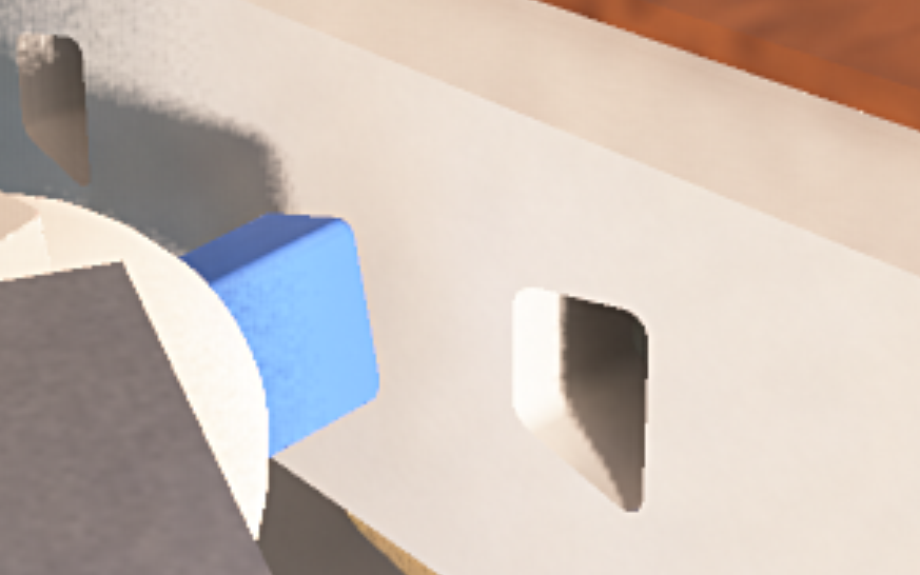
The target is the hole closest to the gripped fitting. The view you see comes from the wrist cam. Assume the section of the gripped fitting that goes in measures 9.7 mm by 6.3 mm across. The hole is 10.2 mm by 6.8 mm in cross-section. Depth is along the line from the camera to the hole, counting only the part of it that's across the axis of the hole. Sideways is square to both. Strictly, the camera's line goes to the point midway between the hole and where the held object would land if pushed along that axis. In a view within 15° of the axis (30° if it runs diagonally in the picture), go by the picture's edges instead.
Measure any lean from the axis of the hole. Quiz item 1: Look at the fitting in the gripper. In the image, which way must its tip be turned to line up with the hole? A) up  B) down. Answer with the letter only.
B

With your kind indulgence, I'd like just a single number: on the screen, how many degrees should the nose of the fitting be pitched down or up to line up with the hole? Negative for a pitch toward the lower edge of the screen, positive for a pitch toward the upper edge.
-3°

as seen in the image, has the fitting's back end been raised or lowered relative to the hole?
it's been lowered.

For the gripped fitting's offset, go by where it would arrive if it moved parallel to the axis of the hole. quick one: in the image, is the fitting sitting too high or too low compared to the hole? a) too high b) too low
a

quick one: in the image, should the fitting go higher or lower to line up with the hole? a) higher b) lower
b

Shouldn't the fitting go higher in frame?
No

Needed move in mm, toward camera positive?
7.4 mm

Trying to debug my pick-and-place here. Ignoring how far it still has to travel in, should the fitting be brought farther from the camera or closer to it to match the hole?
Closer

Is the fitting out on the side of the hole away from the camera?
Yes

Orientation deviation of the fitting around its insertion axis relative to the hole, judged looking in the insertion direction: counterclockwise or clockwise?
counterclockwise

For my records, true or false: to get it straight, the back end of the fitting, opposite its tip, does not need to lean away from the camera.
True

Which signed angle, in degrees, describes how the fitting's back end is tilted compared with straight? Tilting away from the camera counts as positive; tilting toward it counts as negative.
+3°
